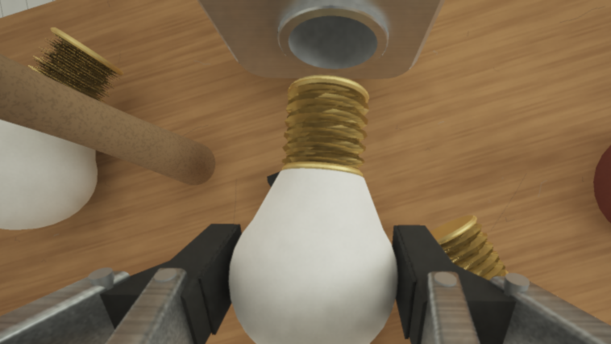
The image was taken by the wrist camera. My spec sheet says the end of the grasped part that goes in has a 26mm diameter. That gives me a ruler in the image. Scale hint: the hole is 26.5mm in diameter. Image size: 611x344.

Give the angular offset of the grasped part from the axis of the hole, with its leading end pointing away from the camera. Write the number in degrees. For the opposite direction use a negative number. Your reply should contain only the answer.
-0.1

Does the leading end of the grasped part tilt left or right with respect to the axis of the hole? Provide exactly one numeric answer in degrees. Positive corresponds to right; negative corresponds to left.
2.9

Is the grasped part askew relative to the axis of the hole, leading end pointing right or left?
right

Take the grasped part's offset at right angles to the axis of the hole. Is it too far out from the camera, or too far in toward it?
Too far out from the camera, 3.9 mm.

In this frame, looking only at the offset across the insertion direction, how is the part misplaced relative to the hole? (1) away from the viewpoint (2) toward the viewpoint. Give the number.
1

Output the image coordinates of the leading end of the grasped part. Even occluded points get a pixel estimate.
(328, 93)

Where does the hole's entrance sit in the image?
(332, 46)

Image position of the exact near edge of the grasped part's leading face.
(329, 75)

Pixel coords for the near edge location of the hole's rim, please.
(334, 15)

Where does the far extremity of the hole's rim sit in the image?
(332, 68)

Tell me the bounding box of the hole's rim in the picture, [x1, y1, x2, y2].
[288, 16, 377, 68]

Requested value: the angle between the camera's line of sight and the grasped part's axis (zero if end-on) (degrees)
66.8 degrees

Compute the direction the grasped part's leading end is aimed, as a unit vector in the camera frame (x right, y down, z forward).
[0.08, -1.00, 0.01]

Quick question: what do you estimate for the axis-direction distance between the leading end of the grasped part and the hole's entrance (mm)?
12.6 mm

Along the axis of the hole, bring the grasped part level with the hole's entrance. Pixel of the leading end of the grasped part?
(329, 53)

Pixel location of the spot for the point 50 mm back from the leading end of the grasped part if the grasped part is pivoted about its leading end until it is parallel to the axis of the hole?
(324, 254)
